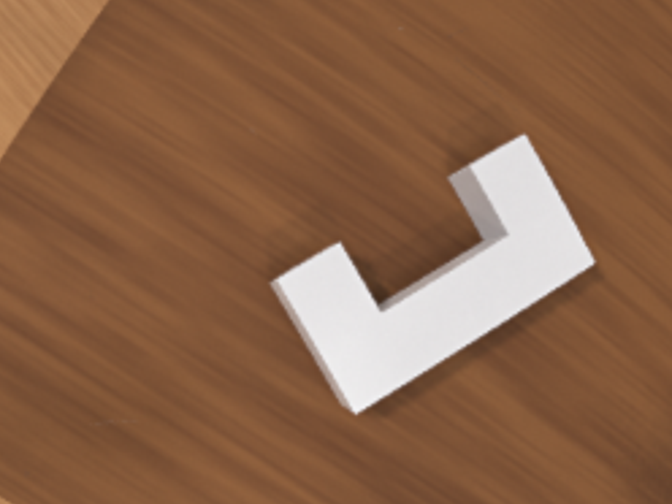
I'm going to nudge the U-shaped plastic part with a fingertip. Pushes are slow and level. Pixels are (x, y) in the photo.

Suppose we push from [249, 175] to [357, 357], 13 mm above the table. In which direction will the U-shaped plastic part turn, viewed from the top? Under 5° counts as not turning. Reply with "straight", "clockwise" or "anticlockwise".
anticlockwise

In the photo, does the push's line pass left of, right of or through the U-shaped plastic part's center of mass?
Left of it

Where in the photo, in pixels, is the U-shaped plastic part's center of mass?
[440, 282]
